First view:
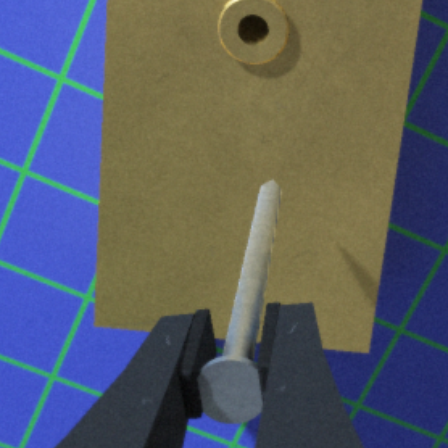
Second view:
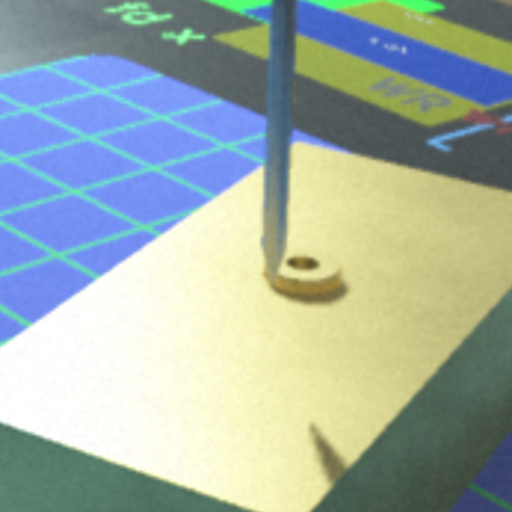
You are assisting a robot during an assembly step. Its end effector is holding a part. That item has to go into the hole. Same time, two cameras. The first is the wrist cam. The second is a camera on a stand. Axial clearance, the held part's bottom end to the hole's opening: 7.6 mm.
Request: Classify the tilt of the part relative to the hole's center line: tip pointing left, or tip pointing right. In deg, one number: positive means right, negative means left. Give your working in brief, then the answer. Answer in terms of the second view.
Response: Tip at (272, 283)
30 mm back along its center line: (281, 73)
If it were straight, that would be at (283, 74)
The difference has a component of 2.4 px left
At about 7.54 px/mm, that's 2.4 / 7.54 = 0.3 mm
Its tail end leans asin(0.3 / 30) = 1° that way, so its tip points right
=> 1
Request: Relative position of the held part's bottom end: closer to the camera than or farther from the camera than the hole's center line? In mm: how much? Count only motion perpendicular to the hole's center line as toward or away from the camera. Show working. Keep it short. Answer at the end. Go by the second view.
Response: The second view: tip at (272, 283), hole at (302, 263)
The first view: tip at (272, 181), hole at (253, 30)
Let g be the gap along the axis, d the offset away from the second view's camera, and s the offset to the right in the second view
s ≈ -4.1 mm
In the second view it looks -3.0 mm out along the axis: 0.91 g + 0.42 d = -3.0
In the first view it looks 22.3 mm out along the axis: 0.21 g - 0.76 d - 0.61 s = 22.3
Solving: g = 7.7 mm, d = -23.9 mm
=> closer, 23.9 mm
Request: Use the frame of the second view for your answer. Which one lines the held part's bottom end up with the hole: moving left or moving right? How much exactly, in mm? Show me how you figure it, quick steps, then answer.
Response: Tip at (272, 283), hole at (302, 263)
Gap along the axis ≈ 7.6 mm
Pushed straight in, it lands at (269, 335)
Its miss has a component of 29.0 px left
Scale that way ≈ 7.01 px/mm
Offset = 29.0 / 7.01 = 4.1 mm
=> right, 4.1 mm
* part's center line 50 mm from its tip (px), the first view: (245, 319)
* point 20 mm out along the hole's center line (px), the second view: (309, 137)
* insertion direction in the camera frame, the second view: [-0.03, 0.98, 0.19]
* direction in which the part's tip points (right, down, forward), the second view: [-0.02, 0.98, 0.19]
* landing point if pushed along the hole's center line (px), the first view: (275, 166)
